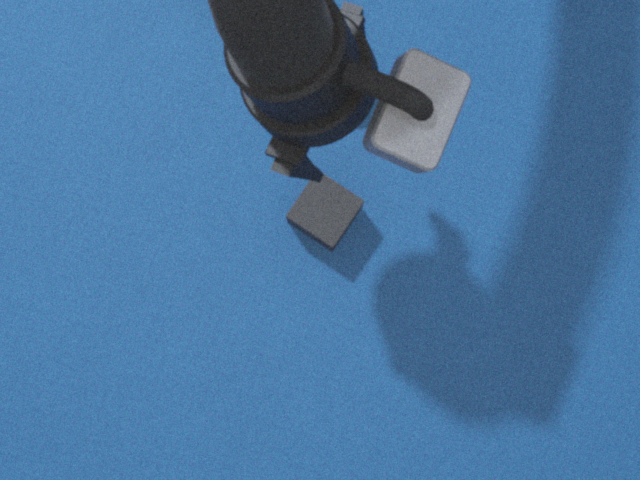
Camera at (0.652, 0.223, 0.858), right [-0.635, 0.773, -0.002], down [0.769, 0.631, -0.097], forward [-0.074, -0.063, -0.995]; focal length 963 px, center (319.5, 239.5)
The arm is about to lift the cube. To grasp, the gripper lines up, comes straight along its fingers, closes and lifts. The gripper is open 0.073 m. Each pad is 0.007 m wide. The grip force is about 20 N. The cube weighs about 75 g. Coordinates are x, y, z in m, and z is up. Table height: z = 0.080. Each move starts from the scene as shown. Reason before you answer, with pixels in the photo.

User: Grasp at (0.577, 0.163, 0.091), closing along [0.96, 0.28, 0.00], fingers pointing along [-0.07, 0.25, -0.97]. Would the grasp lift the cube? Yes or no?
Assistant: Open fingertips: (306, 255) and (342, 172)
Their height above the table: 0.011 m
Way in: clear.
The fingers overlap it by 0.035 m from their tips.
Width at the pads: 0.045 m
Once gripped, the pads press on it about 10° from head-on.
Weight: about 75 g
Center of mass: (324, 211)
The pads can hold that.
Answer: Yes

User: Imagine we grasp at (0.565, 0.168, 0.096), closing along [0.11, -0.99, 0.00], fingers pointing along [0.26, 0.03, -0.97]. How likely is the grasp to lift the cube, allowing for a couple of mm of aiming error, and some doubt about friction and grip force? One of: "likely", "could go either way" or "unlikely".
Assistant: Open fingertips: (300, 181) and (377, 230)
Their height above the table: 0.016 m
Way in: clear.
The fingers overlap it by 0.029 m from their tips.
Width at the pads: 0.043 m
Once gripped, the pads press on it head-on.
Weight: about 75 g
Center of mass: (324, 211)
The pads can hold that.
Answer: likely

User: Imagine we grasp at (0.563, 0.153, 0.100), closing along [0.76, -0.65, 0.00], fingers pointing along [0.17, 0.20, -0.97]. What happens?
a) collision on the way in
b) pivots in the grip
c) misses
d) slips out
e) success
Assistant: Open fingertips: (279, 199) and (370, 183)
Their height above the table: 0.020 m
Way in: clear.
The fingers overlap it by 0.026 m from their tips.
They meet a corner or a slope.
That's too steep for friction to hold.
Answer: d

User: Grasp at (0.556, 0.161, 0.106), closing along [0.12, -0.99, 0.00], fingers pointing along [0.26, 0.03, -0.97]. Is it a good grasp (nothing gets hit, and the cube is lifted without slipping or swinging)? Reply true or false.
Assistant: Open fingertips: (299, 164) and (378, 213)
Their height above the table: 0.026 m
Way in: clear.
The fingers overlap it by 0.018 m from their tips.
Width at the pads: 0.043 m
Once gripped, the pads press on it head-on.
Weight: about 75 g
Center of mass: (324, 211)
The pads can hold that.
Answer: true

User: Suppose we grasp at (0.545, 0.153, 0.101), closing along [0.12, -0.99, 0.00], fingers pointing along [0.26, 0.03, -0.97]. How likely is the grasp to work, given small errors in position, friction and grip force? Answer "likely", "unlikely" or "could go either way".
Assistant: Open fingertips: (301, 149) and (378, 198)
Their height above the table: 0.021 m
Way in: clear.
Between the pads: nothing. They close 0.007 m to the side of it.
Answer: unlikely

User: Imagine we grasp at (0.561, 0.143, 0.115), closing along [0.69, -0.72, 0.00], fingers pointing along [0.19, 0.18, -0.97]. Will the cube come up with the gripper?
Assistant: Open fingertips: (270, 181) and (364, 174)
Their height above the table: 0.035 m
Way in: clear.
The fingers overlap it by 0.009 m from their tips.
They meet a corner or a slope.
That's too steep for friction to hold.
Answer: No.
